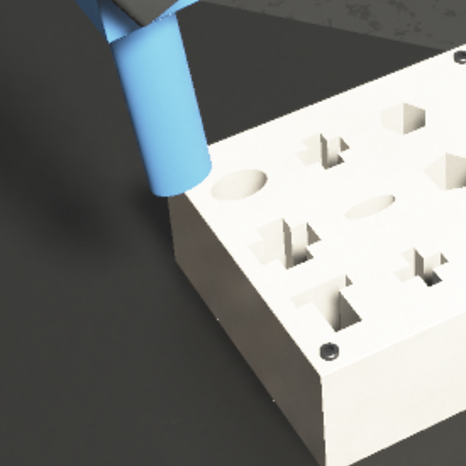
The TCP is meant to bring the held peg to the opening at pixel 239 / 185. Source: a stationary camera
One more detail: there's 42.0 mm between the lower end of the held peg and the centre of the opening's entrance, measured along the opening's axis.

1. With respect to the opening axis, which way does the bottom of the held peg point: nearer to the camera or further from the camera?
Further
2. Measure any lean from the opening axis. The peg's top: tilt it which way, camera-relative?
Away from the camera.
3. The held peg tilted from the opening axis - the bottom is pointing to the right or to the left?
Right
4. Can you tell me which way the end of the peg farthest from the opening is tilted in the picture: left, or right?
Left
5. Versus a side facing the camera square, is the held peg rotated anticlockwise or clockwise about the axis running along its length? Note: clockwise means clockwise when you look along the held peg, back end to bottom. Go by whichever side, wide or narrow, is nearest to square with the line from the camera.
Anticlockwise
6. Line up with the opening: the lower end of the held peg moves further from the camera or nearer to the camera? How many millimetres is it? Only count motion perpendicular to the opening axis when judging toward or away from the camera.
Further, 40.5 mm
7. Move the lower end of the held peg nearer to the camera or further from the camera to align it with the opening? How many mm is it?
Further, 40.5 mm
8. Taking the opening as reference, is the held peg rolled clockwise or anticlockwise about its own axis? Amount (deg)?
Anticlockwise, 1 degree
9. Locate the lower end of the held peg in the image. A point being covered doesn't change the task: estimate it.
(181,179)
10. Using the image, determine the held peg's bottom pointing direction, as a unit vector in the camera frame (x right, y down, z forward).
[0.12, 0.72, 0.68]
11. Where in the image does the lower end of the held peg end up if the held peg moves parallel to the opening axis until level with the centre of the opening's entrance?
(195,295)
